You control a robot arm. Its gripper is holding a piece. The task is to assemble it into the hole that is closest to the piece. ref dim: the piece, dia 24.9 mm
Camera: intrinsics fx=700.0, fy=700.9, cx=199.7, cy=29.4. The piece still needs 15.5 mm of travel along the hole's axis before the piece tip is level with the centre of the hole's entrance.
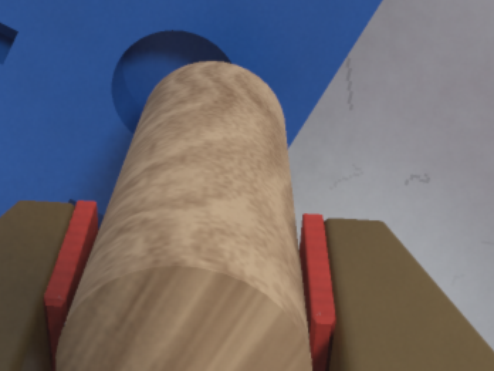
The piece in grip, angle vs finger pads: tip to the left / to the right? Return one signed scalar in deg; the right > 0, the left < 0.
0
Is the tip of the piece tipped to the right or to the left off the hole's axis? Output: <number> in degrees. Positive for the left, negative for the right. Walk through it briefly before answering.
Tip at (212, 129)
50 mm back along its center line: (188, 330)
If it were straight, that would be at (188, 330)
The difference has a component of 0.0 px to the right
At about 9.52 px/mm, that's 0.0 / 9.52 = 0.0 mm
Its rear end leans asin(0.0 / 50) = 0° that way
Final answer: 0
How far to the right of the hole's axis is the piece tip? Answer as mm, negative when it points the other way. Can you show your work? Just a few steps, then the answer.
Tip at (212, 129), hole at (175, 92)
Gap along the axis ≈ 15.5 mm
Pushed straight in, it lands at (217, 95)
Its miss has a component of 41.5 px to the right
Scale that way ≈ 5.13 px/mm
Offset = 41.5 / 5.13 = 8.1 mm
Final answer: 8.1
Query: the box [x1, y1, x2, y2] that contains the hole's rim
[111, 30, 239, 150]
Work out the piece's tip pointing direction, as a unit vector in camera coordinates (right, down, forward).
[0.07, -0.29, 0.95]
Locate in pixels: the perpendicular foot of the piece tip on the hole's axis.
(166, 125)
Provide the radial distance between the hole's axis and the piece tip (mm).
8.2
